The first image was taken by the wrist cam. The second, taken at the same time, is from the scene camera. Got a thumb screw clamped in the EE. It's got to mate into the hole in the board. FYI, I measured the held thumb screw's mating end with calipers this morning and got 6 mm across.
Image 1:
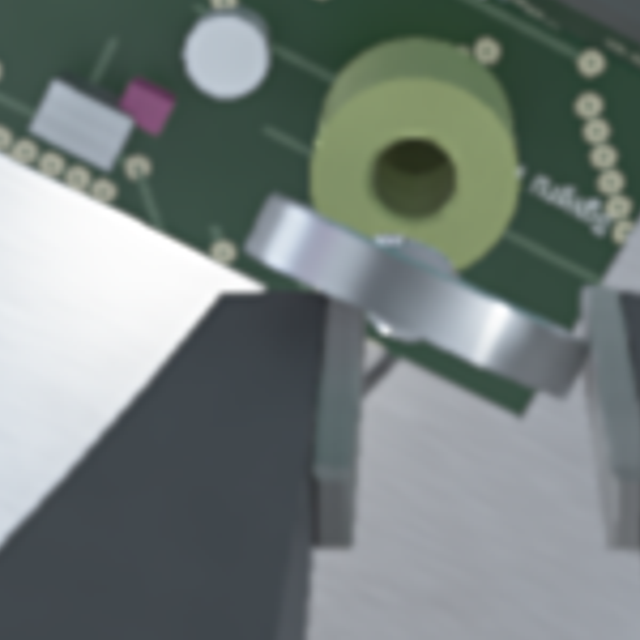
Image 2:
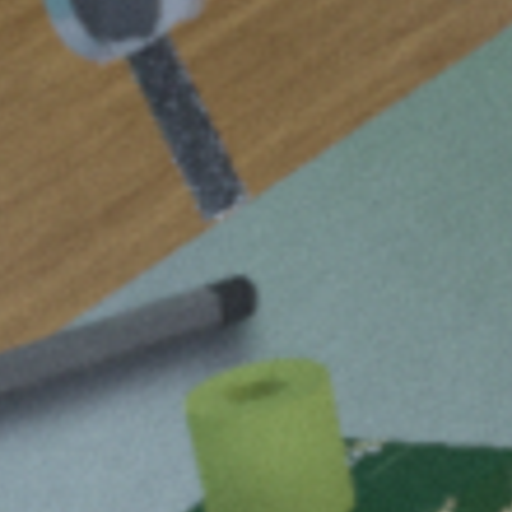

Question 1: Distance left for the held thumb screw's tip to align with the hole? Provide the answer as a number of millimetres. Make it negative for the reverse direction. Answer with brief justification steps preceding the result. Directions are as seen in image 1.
Tip at (389, 276), hole at (414, 179)
Gap along the axis ≈ 21.6 mm
Pushed straight in, it lands at (395, 194)
Its miss has a component of 17.8 px left
Scale that way ≈ 12.57 px/mm
Offset = 17.8 / 12.57 = 1.4 mm
Answer: -1.4

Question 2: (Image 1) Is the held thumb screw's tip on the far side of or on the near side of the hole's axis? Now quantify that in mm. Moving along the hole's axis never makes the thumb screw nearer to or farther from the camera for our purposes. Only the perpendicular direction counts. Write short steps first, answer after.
Image 1: tip at (389, 276), hole at (414, 179)
Image 2: tip at (226, 209), hole at (255, 387)
Let g be the gap along the axis, d the offset away from image 1's camera, and s the offset to the right in image 1
s ≈ -1.4 mm
In image 1 it looks 6.8 mm out along the axis: 0.26 g + 0.97 d + 0.02 s = 6.8
In image 2 it looks 19.8 mm out along the axis: 0.94 g - 0.09 d + 0.33 s = 19.8
Solving: g = 21.7 mm, d = 1.2 mm
Answer: far side, 1.2 mm

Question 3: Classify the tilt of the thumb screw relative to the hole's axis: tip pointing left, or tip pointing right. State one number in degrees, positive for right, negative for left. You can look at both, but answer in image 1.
-4

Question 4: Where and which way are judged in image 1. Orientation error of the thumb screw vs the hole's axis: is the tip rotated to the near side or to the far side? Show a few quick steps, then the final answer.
Tip at (389, 276)
30 mm back along its center line: (422, 298)
If it were straight, that would be at (377, 438)
The difference has a component of 134.8 px to the near side
At about 16.81 px/mm, that's 134.8 / 16.81 = 8.0 mm
Its back end leans asin(8.0 / 30) = 15° that way, so its tip points to the far side
Answer: far side

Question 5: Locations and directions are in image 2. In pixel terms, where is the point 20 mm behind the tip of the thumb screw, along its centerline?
(147, 46)

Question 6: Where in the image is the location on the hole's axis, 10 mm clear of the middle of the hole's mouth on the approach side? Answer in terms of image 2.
(238, 304)

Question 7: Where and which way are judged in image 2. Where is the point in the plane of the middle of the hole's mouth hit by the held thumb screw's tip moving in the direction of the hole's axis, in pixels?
(264, 390)
